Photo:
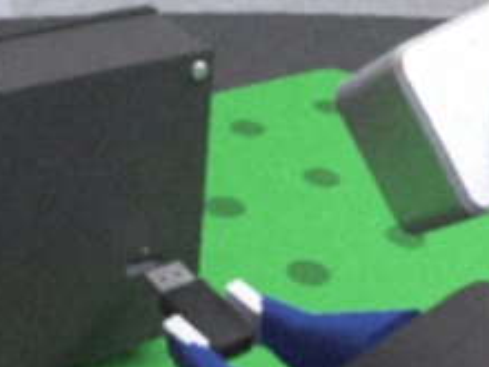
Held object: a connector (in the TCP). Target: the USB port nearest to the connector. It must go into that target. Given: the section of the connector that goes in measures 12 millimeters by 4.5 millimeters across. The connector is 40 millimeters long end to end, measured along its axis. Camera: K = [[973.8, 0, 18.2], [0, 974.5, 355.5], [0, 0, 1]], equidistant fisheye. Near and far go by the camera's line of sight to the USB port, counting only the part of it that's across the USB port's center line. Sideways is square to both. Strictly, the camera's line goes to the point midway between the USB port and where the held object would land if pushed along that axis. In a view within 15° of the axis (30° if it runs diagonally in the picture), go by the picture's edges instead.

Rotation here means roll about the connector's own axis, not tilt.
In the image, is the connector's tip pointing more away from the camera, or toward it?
Away
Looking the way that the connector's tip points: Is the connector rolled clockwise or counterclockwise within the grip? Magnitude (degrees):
Clockwise, 8°
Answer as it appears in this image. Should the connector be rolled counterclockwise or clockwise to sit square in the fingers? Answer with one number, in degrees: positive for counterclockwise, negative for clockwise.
8
